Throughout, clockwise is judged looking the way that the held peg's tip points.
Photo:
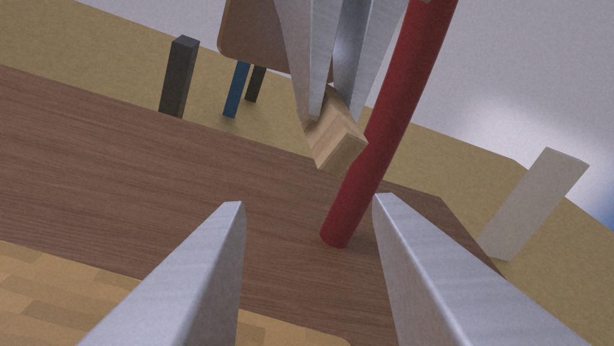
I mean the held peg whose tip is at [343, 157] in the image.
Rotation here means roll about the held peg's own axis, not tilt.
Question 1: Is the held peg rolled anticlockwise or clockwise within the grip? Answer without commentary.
Anticlockwise

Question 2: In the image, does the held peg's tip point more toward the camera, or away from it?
Toward
